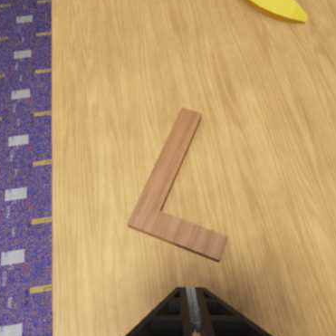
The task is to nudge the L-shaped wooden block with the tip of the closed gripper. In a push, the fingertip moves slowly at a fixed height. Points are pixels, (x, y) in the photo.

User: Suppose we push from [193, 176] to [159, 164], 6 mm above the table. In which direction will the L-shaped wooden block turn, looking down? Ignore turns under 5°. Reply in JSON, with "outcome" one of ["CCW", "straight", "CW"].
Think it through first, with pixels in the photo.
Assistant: In the photo, it goes mostly left.
The center of mass is at [173, 187].
The push's line passes above the center of mass.
Pushing left, above the center of mass, turns it counterclockwise.
Answer: {"outcome": "CCW"}
